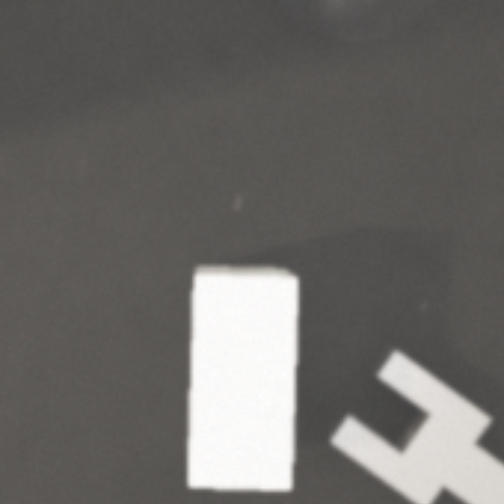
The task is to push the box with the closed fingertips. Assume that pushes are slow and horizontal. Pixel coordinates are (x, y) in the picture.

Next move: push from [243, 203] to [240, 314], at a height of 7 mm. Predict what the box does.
It slides along with almost no turn.

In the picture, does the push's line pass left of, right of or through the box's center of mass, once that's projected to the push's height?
Through it
